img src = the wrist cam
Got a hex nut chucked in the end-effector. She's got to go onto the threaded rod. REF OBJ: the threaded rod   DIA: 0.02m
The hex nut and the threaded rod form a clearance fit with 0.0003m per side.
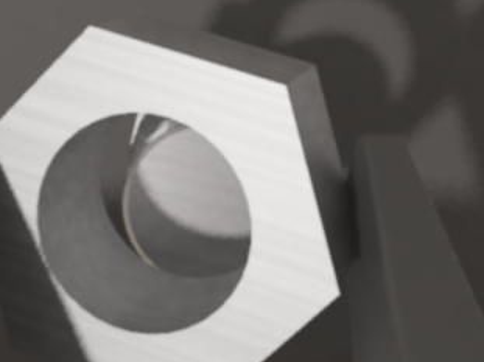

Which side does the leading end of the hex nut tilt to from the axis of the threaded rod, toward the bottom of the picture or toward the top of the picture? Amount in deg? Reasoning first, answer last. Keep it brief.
Leading end at (190, 183)
10 mm back along its center line: (163, 205)
If it were straight, that would be at (192, 204)
The difference has a component of 2.1 px toward the bottom of the picture
At about 10.2 px/mm, that's 2.1 / 10.2 = 0.2 mm
Its back end leans asin(0.2 / 10) = 1° that way, so its leading end points toward the top of the picture
=> 1° up

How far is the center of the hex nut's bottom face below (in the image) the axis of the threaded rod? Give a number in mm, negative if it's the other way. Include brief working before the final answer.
Leading end at (190, 183), threaded rod at (208, 206)
Gap along the axis ≈ 6.6 mm
Pushed straight on, it lands at (189, 170)
Its miss has a component of 35.3 px toward the top of the picture
Scale that way ≈ 8.8 px/mm
Offset = 35.3 / 8.8 = 4.0 mm
=> -4.0

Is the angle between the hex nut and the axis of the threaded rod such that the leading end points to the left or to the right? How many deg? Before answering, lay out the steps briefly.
Leading end at (190, 183)
10 mm back along its center line: (163, 205)
If it were straight, that would be at (192, 204)
The difference has a component of 29.5 px to the left
At about 10.35 px/mm, that's 29.5 / 10.35 = 2.9 mm
Its back end leans asin(2.9 / 10) = 17° that way, so its leading end points to the right
=> 17° right
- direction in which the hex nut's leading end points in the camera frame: [0.29, -0.08, 0.95]
